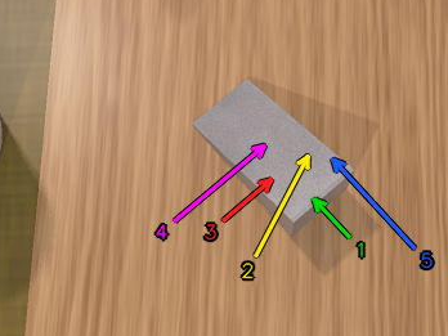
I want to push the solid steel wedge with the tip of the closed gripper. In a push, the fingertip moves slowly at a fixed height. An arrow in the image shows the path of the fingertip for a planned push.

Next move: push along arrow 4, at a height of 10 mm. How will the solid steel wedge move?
It slides, and turns clockwise by about 25° (seen from above).
